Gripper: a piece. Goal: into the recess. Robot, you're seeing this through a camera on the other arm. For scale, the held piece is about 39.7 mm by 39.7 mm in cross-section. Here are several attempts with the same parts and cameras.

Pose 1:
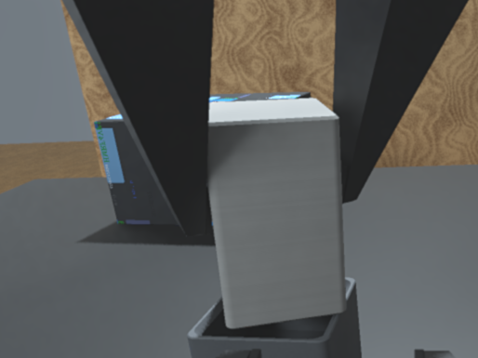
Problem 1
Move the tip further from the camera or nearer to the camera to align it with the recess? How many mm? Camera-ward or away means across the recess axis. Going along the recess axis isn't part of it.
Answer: nearer, 4 mm

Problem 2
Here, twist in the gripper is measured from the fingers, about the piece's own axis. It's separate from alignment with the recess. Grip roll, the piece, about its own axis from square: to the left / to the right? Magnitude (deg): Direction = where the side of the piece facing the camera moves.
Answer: left, 20 degrees

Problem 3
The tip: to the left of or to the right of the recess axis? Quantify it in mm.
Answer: right, 2 mm

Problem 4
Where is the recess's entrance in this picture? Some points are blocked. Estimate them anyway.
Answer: (278,304)

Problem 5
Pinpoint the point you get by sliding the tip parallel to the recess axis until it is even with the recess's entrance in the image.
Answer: (282,299)

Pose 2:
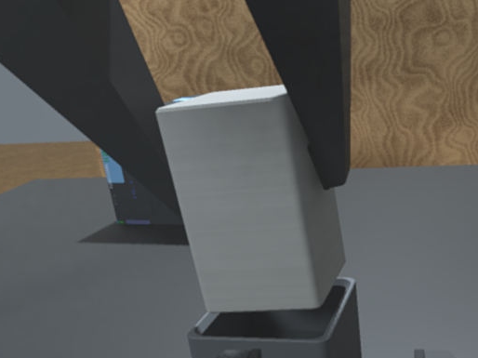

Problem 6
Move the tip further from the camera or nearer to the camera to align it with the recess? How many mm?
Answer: nearer, 2 mm

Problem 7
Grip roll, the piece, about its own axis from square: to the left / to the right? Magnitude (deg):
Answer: 0 degrees

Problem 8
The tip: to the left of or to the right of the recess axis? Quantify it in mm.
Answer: right, 2 mm

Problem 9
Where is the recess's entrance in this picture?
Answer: (278,304)

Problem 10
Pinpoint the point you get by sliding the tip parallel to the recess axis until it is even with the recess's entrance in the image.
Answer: (283,302)

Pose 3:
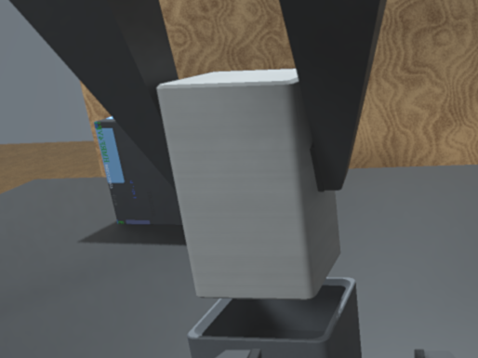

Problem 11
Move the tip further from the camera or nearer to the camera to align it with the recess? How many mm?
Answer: 0 mm

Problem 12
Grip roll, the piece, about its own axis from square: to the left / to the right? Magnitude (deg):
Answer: 0 degrees

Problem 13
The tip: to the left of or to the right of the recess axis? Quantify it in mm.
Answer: 0 mm

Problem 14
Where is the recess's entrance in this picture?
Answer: (278,304)

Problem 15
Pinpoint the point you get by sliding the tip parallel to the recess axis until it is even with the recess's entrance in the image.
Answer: (278,304)

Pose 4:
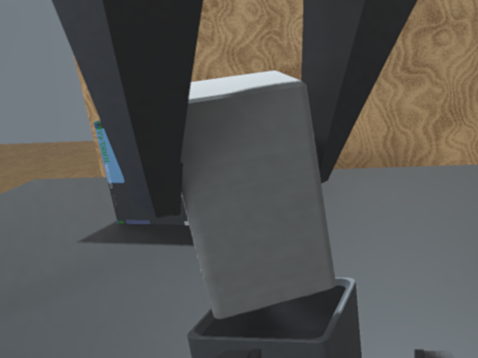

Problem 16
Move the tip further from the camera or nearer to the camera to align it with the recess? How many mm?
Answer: 0 mm

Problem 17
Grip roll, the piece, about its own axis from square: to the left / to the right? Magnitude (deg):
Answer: left, 31 degrees

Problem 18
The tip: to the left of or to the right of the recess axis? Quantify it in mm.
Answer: left, 3 mm

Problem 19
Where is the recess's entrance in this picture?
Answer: (278,304)

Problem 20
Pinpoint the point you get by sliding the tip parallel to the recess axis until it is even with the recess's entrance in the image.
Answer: (270,306)

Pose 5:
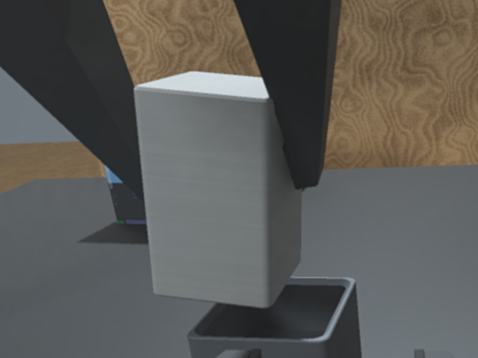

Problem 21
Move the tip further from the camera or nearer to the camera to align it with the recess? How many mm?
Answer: nearer, 7 mm

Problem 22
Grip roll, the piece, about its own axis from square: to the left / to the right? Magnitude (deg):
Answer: 0 degrees

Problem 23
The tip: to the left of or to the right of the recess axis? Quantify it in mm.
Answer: left, 14 mm

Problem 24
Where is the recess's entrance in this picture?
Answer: (278,304)

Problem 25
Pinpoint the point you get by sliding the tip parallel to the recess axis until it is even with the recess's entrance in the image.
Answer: (237,302)

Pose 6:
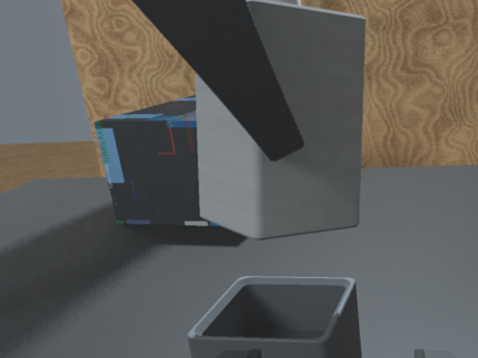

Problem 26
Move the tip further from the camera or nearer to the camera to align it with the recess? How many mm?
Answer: 0 mm

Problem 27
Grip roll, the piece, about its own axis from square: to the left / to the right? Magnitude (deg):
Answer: right, 27 degrees

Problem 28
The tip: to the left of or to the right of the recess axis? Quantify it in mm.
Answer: right, 4 mm

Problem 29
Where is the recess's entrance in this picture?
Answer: (278,304)

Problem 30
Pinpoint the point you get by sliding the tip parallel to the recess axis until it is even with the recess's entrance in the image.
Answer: (289,302)

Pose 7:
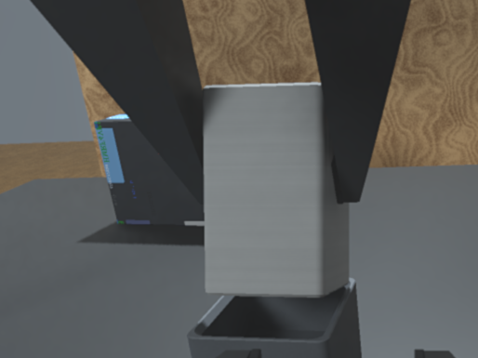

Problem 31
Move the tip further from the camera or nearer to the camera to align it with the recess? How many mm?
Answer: further, 2 mm

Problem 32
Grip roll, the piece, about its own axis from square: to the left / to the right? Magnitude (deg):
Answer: left, 1 degree

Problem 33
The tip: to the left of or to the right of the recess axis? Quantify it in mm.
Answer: right, 2 mm

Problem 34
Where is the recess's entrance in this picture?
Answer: (278,304)

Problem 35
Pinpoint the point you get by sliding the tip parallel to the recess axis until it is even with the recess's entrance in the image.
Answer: (284,305)

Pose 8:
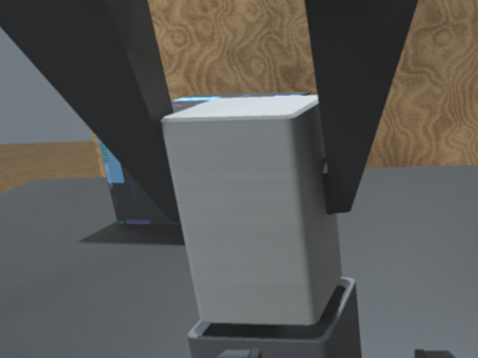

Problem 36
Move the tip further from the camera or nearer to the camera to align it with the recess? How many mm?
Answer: 0 mm

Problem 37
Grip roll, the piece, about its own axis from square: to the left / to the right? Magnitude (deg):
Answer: left, 10 degrees

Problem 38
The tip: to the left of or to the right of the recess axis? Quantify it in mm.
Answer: 0 mm

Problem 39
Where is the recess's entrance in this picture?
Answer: (278,304)

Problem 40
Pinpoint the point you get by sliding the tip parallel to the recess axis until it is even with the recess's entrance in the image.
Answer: (277,305)
